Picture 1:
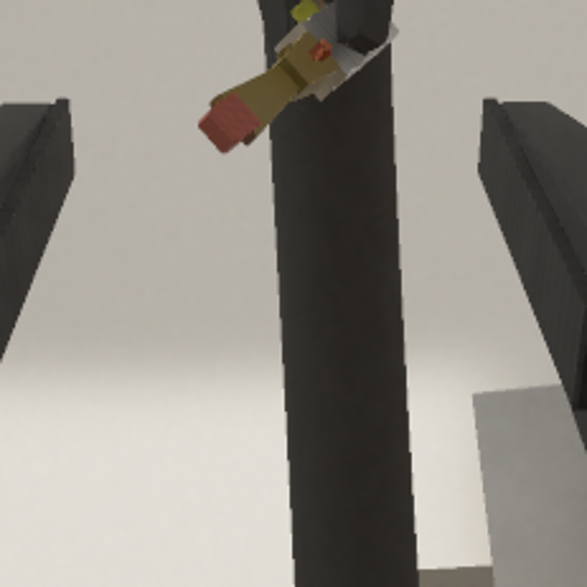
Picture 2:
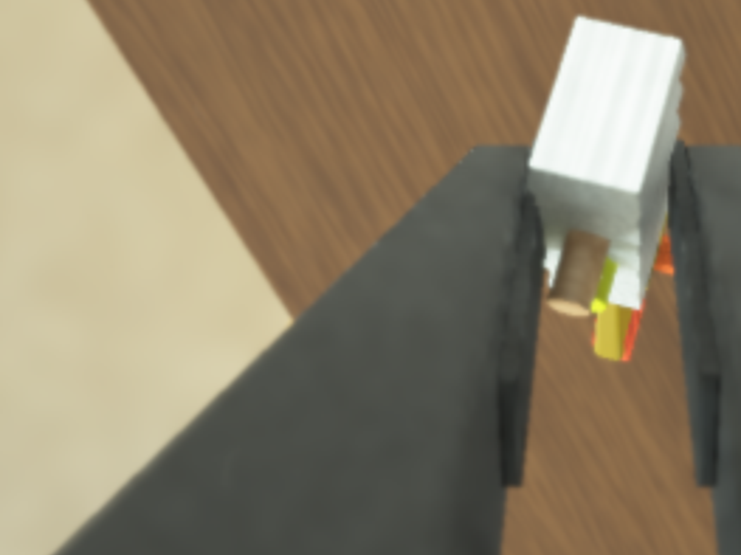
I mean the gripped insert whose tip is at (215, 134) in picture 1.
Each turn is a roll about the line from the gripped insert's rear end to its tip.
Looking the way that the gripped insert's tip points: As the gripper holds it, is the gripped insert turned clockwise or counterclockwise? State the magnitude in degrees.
15° clockwise
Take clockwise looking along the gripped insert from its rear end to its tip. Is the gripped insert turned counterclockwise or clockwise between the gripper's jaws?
clockwise
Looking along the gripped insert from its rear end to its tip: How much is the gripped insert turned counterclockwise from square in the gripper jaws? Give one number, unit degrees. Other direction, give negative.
-15
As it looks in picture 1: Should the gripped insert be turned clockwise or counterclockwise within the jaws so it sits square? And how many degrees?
15° clockwise
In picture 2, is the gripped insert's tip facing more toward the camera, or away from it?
away
